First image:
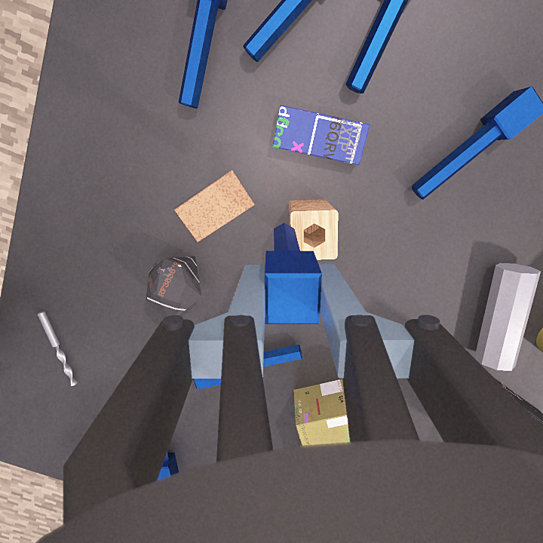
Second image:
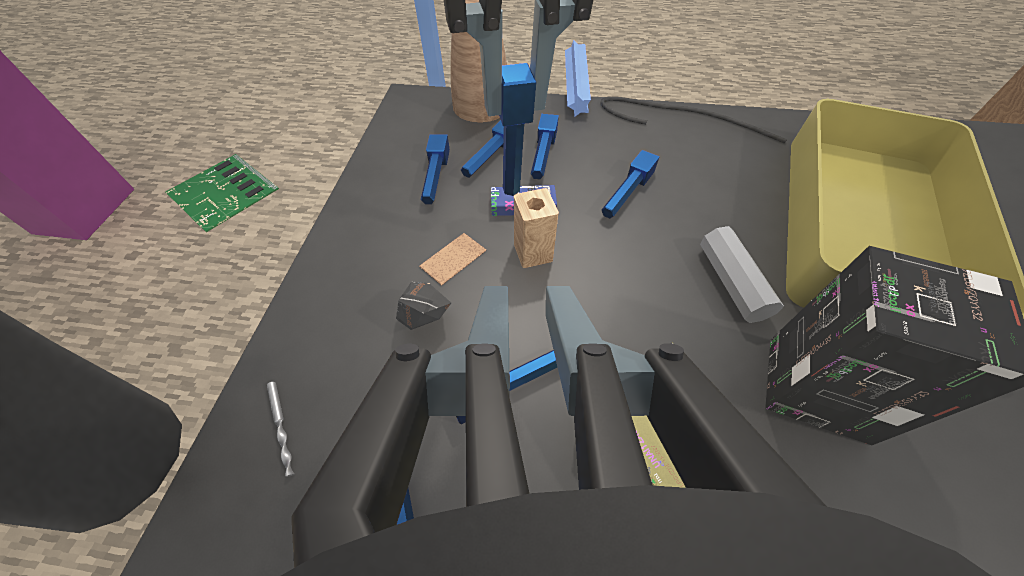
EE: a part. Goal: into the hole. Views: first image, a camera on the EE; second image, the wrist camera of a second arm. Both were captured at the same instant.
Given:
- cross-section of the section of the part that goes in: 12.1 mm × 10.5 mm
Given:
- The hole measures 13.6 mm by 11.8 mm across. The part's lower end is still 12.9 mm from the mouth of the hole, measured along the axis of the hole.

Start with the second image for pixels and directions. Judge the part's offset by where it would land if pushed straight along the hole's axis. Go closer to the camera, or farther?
Farther.

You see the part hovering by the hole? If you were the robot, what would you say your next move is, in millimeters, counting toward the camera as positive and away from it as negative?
-1.1 mm

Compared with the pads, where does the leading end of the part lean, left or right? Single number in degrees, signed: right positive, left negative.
0

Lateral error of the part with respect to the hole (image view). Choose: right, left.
Left

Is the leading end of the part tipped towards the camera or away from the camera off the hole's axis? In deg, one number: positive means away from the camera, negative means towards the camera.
+2

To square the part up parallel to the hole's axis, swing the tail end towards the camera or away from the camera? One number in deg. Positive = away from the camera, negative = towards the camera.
+2
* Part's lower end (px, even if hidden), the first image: (284, 234)
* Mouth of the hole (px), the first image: (314, 235)
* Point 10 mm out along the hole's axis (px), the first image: (316, 239)
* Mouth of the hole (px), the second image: (535, 203)
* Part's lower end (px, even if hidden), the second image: (511, 190)
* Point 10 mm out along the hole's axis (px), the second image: (536, 193)
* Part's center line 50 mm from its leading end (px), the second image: (513, 126)
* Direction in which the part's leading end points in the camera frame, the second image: [-0.02, 0.53, 0.85]
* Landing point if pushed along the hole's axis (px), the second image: (511, 204)
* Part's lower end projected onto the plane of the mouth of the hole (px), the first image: (283, 229)

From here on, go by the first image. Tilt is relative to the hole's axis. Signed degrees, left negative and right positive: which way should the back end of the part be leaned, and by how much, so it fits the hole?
-2°

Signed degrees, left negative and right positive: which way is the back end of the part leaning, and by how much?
+2°
